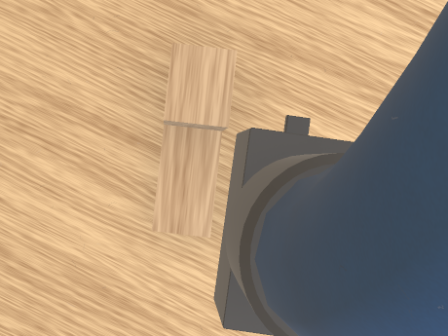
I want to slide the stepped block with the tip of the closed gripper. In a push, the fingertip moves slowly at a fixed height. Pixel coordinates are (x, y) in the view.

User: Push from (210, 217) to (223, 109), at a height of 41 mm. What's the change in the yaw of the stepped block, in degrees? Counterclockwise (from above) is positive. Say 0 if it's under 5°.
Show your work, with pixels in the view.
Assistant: In the view, it goes mostly up.
The center of mass is at (195, 113).
The push's line passes right of the center of mass.
Pushing up, right of the center of mass, turns it counterclockwise.
Answer: 15
